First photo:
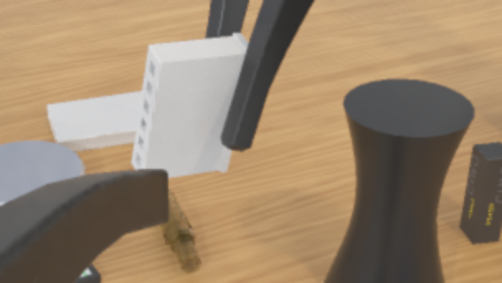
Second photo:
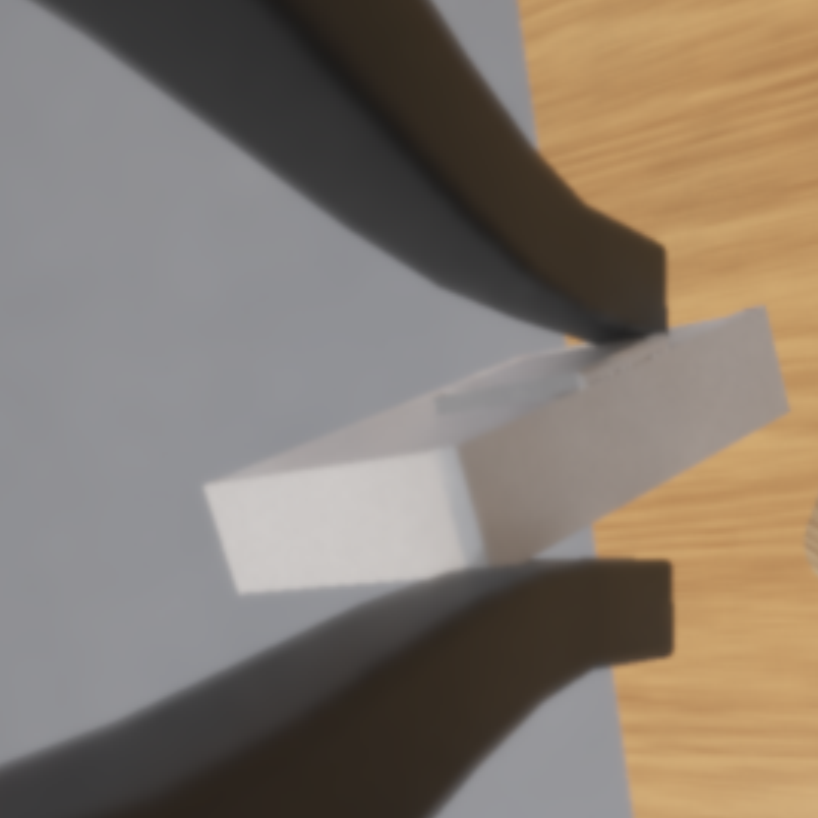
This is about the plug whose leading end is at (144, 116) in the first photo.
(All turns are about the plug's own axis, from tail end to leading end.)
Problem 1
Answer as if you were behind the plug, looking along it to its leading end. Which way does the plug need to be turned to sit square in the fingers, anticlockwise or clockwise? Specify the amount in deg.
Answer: clockwise, 19.2 degrees

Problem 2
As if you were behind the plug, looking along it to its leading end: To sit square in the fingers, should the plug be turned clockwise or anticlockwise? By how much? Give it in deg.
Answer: clockwise, 19.2 degrees
